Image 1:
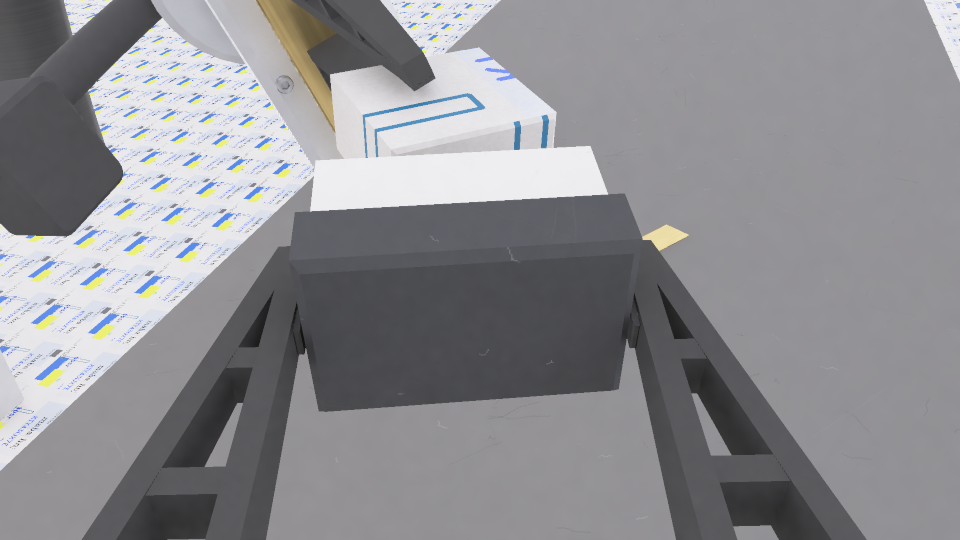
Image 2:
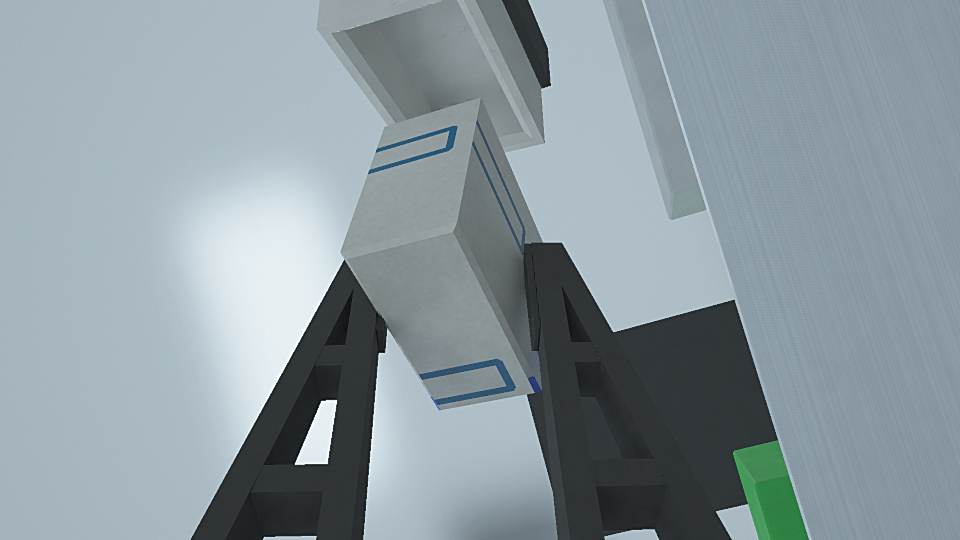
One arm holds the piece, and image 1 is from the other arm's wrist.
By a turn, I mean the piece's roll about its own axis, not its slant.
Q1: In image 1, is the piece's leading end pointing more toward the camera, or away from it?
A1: Toward
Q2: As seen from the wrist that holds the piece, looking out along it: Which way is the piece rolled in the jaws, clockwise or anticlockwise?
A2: Anticlockwise
